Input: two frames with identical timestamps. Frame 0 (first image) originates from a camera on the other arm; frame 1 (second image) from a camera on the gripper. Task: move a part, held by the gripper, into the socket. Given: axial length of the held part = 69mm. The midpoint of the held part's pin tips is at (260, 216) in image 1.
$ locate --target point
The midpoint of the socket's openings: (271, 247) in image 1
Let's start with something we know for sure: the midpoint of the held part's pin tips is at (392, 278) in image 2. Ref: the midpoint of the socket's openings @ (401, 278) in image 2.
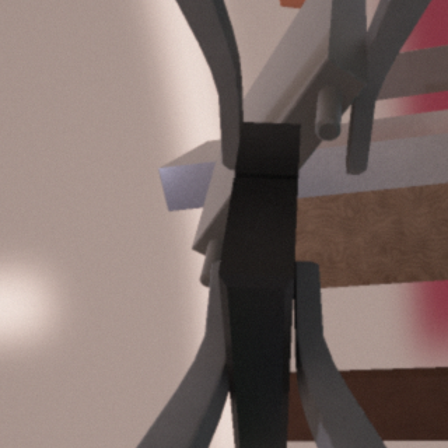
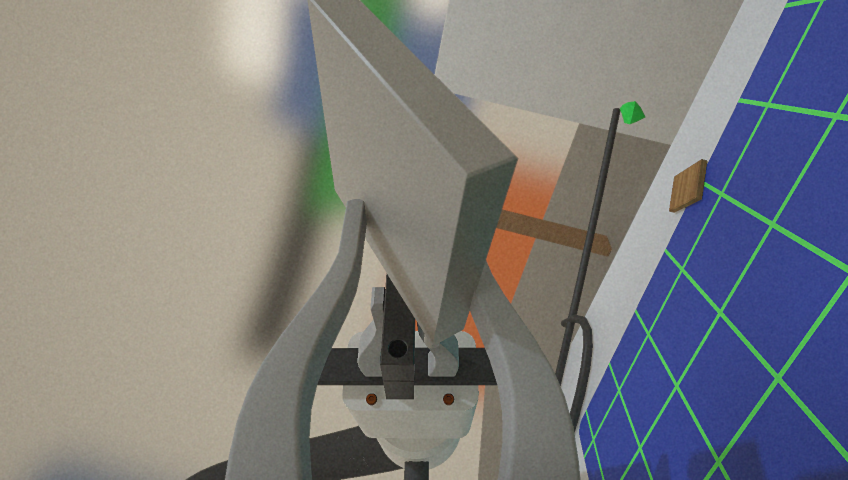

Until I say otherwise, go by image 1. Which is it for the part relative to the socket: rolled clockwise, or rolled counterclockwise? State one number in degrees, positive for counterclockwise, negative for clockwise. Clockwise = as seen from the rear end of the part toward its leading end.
31
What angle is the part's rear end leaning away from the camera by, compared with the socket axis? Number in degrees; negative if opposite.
1
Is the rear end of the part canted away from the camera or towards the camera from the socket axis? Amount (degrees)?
away, 1 deg
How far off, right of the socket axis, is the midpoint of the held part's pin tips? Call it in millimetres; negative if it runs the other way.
-3
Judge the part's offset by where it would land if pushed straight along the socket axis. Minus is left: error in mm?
-3 mm
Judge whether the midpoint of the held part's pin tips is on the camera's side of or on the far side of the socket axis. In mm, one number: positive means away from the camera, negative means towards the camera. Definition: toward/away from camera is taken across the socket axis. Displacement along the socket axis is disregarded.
-3
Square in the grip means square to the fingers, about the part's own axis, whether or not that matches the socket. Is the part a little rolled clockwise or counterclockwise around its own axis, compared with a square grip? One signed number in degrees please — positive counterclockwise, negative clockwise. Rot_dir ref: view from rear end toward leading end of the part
31
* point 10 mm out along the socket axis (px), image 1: (274, 213)
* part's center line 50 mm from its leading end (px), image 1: (282, 92)
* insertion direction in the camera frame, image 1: [-0.04, 0.75, -0.66]
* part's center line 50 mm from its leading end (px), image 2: (393, 149)
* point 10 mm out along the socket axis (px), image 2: (400, 260)
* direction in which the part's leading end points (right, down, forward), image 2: [-0.07, 0.60, 0.80]
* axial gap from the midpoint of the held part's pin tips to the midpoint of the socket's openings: 5 mm
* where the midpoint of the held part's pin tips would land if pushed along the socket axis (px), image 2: (392, 286)
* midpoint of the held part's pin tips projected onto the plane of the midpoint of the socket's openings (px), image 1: (259, 234)
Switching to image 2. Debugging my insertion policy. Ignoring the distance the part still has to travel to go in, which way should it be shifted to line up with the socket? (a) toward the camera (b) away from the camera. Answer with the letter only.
b
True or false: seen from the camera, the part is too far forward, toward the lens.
True
